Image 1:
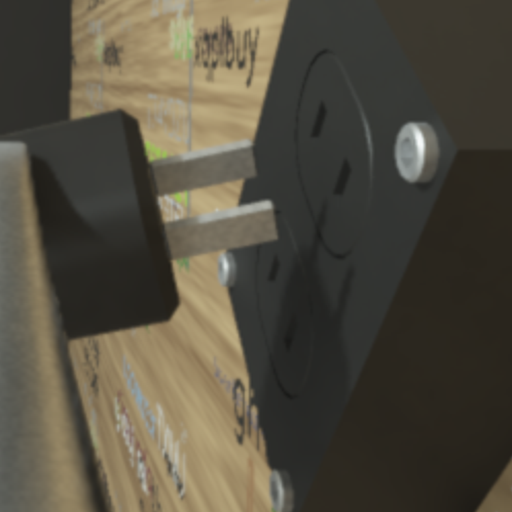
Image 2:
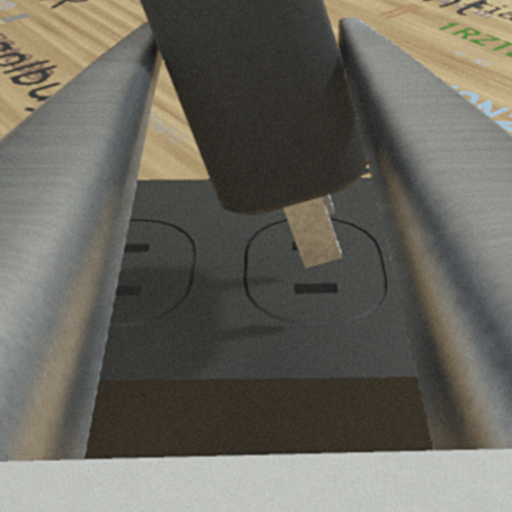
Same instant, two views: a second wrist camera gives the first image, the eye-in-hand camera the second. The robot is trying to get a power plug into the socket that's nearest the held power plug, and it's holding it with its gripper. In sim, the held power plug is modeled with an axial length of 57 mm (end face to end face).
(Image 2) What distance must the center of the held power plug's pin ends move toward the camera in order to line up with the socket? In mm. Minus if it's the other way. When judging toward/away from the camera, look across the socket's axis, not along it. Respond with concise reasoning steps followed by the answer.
Image 2: tip at [320, 239], socket at [314, 266]
Image 1: tip at [265, 187], socket at [329, 152]
Let g be the gap along the axis, d the offset away from image 2's camera, and s the offset to the right in image 2
s ≈ 1.2 mm
In image 2 it looks 4.5 mm out along the axis: 0.81 g + 0.59 d = 4.5
In image 1 it looks 5.0 mm across the axis (down is positive): -0.72 d - 0.7 s = 5.0
Solving: g = 11.5 mm, d = -8.1 mm
Answer: -8.1

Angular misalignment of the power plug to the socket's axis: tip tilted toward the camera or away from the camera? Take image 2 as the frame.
away

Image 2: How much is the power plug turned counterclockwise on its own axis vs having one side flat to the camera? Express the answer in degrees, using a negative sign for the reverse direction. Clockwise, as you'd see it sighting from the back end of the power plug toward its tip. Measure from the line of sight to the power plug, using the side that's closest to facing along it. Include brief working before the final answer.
Across its tip, its midline runs from [303, 243] to [338, 234]
Square to the camera, that would run from [303, 245] to [338, 232]
So it's rolled about 7° clockwise
Answer: -7

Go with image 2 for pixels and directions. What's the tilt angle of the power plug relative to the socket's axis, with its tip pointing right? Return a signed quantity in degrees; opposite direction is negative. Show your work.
Tip at [320, 239]
30 mm back along its center line: [267, 88]
If it were straight, that would be at [322, 78]
The difference has a component of 54.6 px left
At about 6.28 px/mm, that's 54.6 / 6.28 = 8.7 mm
Its back end leans asin(8.7 / 30) = 17° that way, so its tip points right
Answer: 17
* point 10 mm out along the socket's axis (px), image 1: [262, 151]
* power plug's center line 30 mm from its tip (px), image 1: [58, 230]
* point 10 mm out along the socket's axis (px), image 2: [314, 219]
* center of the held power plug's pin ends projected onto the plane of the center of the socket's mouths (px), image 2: [320, 294]
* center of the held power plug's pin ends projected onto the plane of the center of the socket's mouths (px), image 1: [346, 187]
